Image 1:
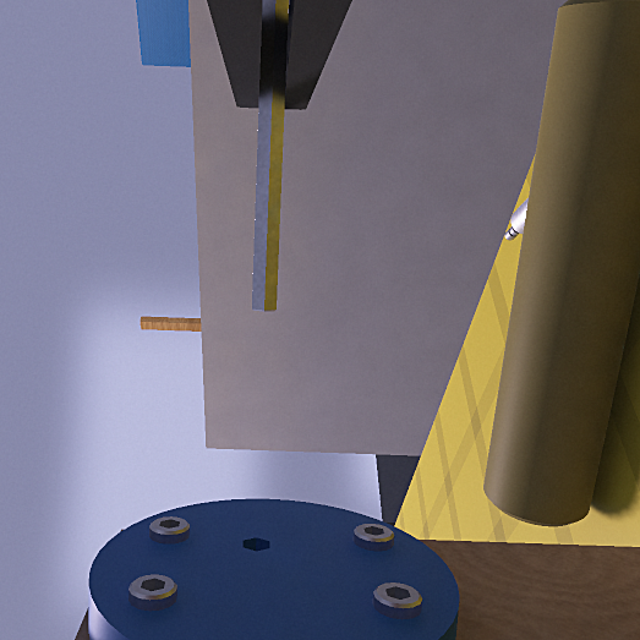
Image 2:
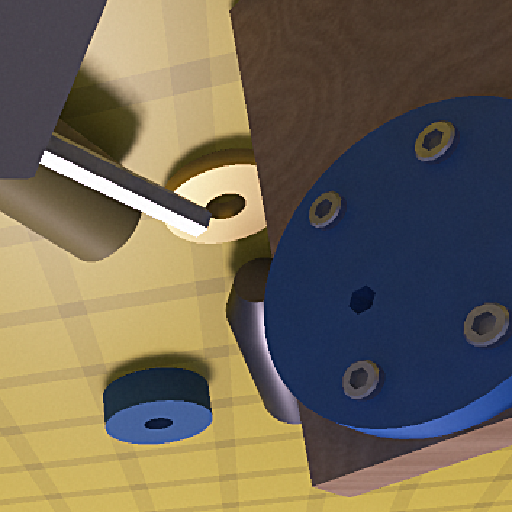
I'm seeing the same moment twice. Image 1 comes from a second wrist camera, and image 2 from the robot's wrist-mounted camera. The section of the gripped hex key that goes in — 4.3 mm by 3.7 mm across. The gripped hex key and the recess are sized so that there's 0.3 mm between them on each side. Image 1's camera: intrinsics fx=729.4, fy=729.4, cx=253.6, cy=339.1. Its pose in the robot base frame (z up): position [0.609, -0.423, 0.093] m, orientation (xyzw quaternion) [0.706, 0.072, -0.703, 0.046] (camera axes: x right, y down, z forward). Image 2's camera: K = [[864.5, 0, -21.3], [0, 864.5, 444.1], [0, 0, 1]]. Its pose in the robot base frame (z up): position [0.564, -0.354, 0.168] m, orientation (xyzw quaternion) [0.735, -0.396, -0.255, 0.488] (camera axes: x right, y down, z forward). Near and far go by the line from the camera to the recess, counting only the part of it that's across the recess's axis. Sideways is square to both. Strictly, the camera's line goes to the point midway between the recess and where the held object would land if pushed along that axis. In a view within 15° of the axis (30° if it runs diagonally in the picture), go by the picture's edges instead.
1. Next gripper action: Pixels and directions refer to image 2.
It's lined up and straight, so push it straight in.
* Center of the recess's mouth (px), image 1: [256, 544]
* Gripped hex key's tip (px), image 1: [263, 310]
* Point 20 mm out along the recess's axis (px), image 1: [261, 424]
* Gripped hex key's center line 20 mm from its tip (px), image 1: [268, 175]
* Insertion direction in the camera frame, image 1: [-0.04, 0.99, 0.17]
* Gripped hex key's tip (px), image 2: [201, 222]
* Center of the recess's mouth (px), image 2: [362, 299]
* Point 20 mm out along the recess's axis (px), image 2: [283, 261]
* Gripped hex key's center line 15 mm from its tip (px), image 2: [123, 184]
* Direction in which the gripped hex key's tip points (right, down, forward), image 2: [0.83, 0.21, 0.51]
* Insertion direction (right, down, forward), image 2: [0.83, 0.21, 0.52]
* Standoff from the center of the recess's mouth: 37.9 mm
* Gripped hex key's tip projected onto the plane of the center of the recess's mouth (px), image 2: [361, 301]
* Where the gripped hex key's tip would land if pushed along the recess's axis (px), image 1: [254, 543]
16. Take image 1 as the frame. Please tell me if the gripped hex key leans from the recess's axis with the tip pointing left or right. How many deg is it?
0°
